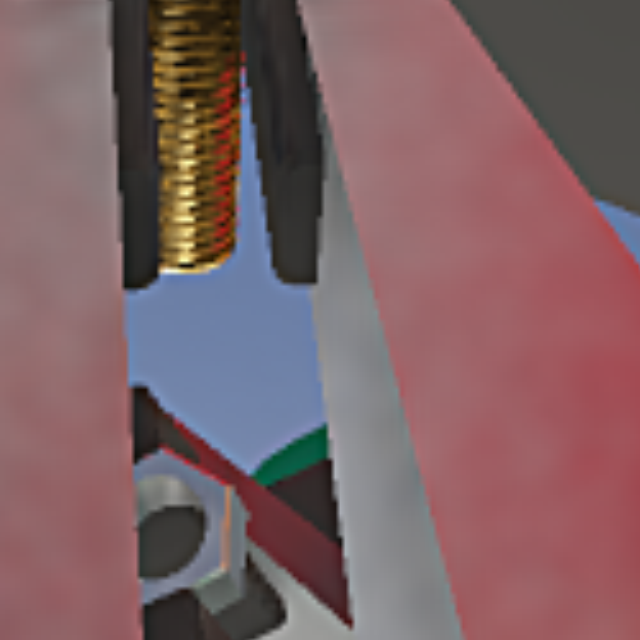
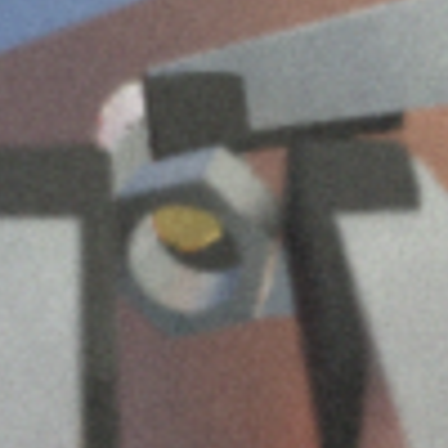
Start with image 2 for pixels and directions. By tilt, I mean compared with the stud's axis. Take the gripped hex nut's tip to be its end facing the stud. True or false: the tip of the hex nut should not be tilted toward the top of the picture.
True
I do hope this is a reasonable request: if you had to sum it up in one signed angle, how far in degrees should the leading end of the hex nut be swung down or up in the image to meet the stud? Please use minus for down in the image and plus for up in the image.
-18°
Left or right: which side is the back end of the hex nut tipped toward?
Left
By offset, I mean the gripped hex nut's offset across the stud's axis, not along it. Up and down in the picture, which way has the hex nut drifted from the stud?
Up
